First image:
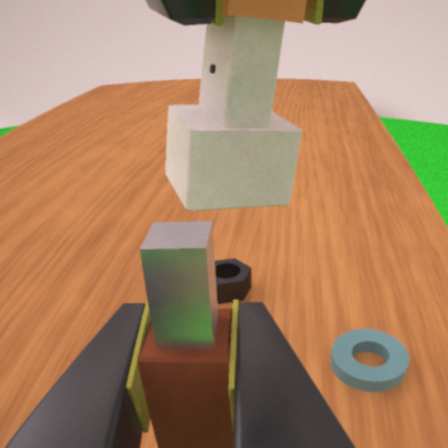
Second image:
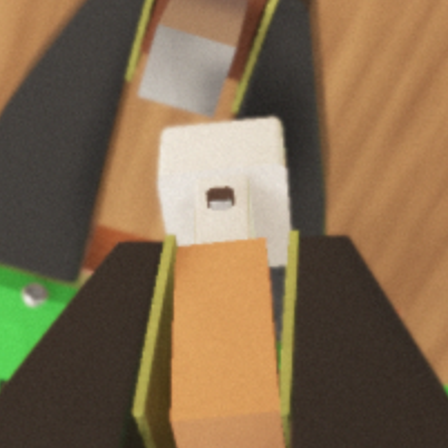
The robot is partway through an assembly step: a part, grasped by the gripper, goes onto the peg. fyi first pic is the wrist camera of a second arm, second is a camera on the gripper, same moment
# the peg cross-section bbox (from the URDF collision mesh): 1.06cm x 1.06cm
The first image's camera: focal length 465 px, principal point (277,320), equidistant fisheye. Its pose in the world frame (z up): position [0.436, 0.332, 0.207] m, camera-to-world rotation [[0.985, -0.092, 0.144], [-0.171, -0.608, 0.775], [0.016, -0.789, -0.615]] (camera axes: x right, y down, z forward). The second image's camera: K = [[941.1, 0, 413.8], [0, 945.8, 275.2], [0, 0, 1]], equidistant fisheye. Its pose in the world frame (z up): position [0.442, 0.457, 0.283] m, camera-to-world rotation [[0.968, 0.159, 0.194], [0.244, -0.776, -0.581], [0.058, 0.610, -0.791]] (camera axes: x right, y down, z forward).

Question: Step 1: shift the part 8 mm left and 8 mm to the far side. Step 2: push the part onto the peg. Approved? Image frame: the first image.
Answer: Not yet. Tilt the part's tail end 6.3° left and 3.3° to the far side, pivoting on its leading end. Turn it 21.8° clockwise, as seen from its tail end. Then make that move, and slide it straight on.
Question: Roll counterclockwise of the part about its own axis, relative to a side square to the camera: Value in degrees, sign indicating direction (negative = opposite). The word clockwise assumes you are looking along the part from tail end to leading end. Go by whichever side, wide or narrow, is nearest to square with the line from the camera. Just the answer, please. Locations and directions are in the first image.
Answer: 19.6
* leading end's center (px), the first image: (224,188)
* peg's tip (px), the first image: (177,234)
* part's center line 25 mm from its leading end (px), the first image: (244,10)
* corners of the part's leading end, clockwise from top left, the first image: (164,173), (254,169), (292,206), (186,212)
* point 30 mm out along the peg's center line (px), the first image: (165,50)
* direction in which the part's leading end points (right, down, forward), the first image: [-0.13, 0.79, 0.60]
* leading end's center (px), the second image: (226,171)
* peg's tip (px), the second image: (185,72)
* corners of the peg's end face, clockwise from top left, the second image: (158,24), (236,48), (213,118), (137,95)
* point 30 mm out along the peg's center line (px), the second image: (147,186)
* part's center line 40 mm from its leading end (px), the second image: (233,409)
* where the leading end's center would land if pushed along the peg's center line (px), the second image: (233,134)
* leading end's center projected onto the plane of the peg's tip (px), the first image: (227,251)
